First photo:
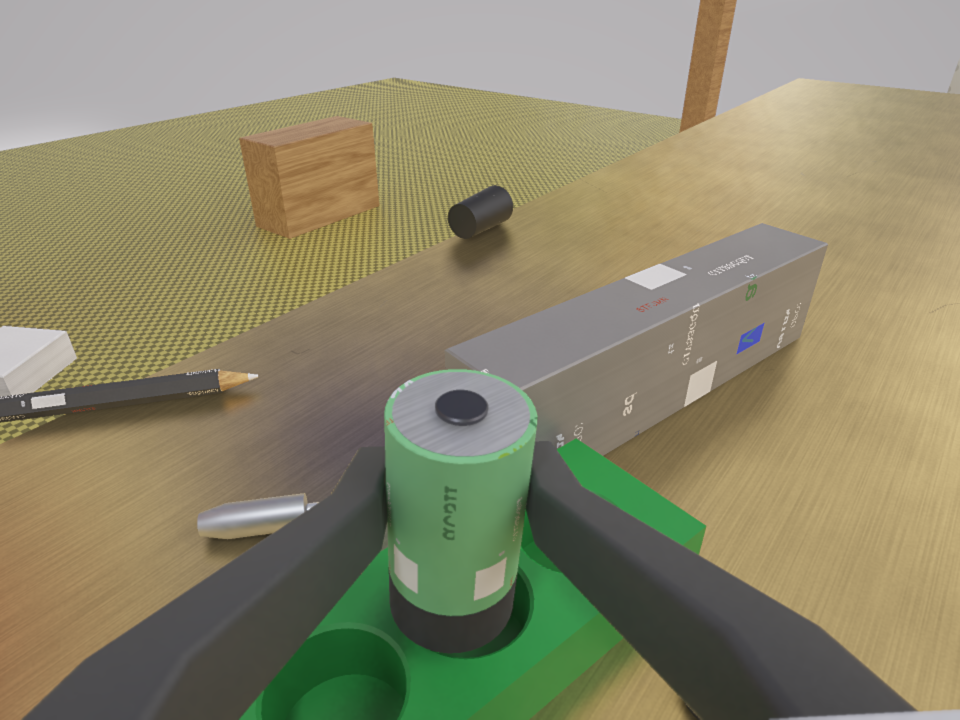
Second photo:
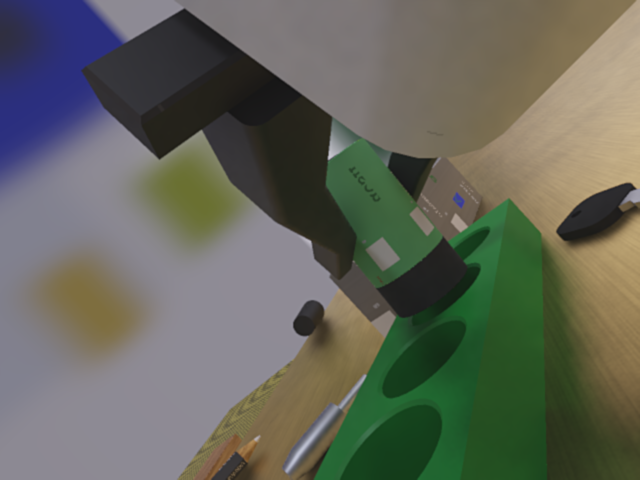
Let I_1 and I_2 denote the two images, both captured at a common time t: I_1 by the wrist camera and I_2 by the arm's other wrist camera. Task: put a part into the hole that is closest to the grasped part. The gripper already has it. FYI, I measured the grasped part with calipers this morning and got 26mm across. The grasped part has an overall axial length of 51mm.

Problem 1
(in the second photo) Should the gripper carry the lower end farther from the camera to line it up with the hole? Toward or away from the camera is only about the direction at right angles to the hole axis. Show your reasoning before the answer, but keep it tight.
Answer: The second photo: lower end at [432, 291], hole at [442, 293]
The first photo: lower end at [451, 598], hole at [467, 597]
Let g be the gap along the axis, d the offset away from the second photo's camera, and s the offset to the right in the second photo
s ≈ -1.9 mm
In the second photo it looks 2.5 mm out along the axis: 0.96 g + 0.28 d = 2.5
In the first photo it looks 0.1 mm out along the axis: 0.61 g + 0.72 d - 0.33 s = 0.1
Solving: g = 3.7 mm, d = -3.9 mm
So: Yes

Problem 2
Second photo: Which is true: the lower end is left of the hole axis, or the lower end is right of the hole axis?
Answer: Left

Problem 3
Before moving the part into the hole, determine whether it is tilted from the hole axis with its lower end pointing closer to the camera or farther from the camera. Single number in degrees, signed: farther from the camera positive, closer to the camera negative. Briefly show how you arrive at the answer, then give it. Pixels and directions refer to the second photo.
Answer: If it were straight, the part would be seen about 75° from end-on
It's seen about 76° from end-on
Its rear end leans 76 - 75 = 1° farther from the camera, so its lower end points closer to the camera
So: -1

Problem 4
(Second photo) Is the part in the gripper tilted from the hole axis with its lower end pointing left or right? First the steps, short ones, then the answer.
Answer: Lower end at [432, 291]
30 mm back along its center line: [371, 216]
If it were straight, that would be at [367, 220]
The difference has a component of 5.7 px right
At about 3.26 px/mm, that's 5.7 / 3.26 = 1.7 mm
Its rear end leans asin(1.7 / 30) = 3° that way, so its lower end points left
So: Left

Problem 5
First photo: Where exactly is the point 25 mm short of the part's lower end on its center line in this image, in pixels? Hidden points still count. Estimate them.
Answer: [455, 514]

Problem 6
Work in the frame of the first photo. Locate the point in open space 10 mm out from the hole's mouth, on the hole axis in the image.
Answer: [467, 567]

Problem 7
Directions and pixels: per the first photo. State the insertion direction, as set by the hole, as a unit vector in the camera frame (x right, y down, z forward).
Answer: [0.00, 0.84, 0.54]

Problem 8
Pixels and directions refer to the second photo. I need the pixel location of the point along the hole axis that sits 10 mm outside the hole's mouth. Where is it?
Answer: [421, 270]

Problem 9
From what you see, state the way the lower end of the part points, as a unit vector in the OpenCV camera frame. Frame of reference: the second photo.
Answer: [0.63, 0.78, 0.00]

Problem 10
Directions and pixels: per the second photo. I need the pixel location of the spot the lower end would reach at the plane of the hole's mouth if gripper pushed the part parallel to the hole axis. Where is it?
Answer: [440, 300]

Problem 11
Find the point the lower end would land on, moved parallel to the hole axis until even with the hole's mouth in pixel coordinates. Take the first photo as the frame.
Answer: [451, 609]

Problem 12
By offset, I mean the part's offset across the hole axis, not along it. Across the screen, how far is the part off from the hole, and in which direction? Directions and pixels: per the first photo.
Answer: 3.5 mm to the left

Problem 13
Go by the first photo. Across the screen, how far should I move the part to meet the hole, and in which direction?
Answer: 3.5 mm to the right

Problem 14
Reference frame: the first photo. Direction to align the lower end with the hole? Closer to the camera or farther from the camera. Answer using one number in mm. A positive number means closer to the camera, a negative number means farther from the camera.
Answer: -2.7
